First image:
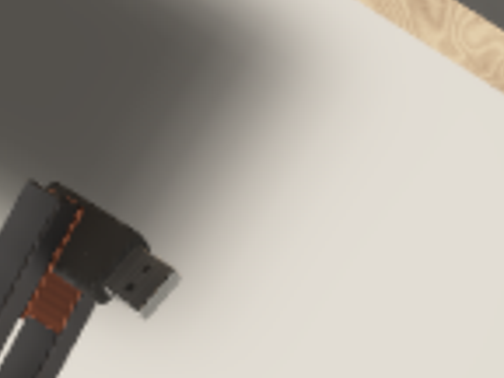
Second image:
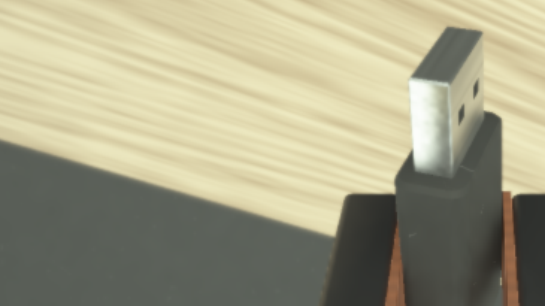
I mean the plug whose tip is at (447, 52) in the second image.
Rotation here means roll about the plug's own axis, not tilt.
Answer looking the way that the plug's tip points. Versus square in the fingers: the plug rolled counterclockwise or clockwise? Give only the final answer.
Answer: Counterclockwise
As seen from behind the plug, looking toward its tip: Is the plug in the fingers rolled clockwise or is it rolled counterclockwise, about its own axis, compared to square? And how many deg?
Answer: 17° counterclockwise
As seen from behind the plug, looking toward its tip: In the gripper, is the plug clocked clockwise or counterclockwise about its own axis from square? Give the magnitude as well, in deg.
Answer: 17° counterclockwise
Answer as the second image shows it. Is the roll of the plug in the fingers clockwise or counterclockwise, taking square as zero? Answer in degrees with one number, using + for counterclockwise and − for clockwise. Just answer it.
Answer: -17
